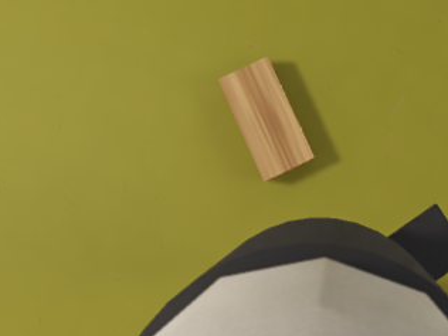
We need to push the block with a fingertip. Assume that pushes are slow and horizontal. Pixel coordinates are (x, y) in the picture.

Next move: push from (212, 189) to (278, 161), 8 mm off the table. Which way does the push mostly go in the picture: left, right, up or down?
right

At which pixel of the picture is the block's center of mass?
(267, 119)

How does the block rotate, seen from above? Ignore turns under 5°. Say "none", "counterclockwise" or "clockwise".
counterclockwise
